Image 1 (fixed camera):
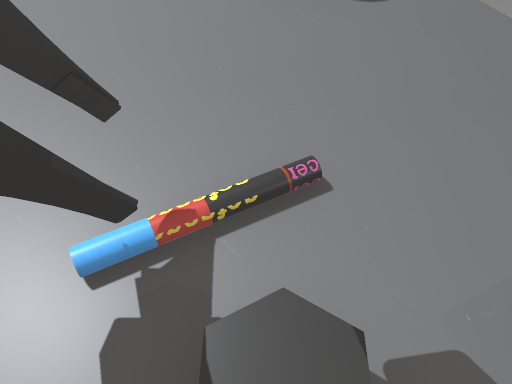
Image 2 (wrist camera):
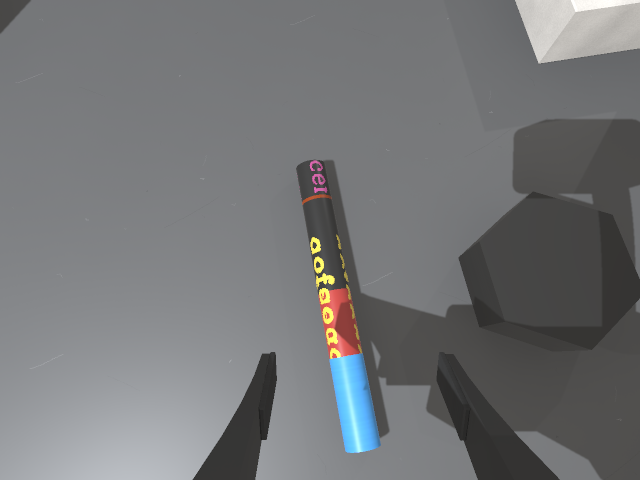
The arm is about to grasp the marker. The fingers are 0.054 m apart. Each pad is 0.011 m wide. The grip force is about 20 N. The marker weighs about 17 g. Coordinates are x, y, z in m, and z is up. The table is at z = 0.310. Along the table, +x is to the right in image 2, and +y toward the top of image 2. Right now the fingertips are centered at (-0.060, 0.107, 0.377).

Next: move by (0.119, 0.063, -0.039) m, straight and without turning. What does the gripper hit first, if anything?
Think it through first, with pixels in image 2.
Path of the gripper's tip: (356, 365) to (603, 223)
Height above the table: 0.067 m to 0.028 m
After 0.118 m, a finger hits the hexagonal block at (507, 251).
Answer: The hexagonal block

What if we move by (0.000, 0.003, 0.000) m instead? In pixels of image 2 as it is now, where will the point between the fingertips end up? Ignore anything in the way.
(356, 357)

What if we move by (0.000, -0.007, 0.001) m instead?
(357, 387)

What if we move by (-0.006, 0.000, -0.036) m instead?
(336, 364)
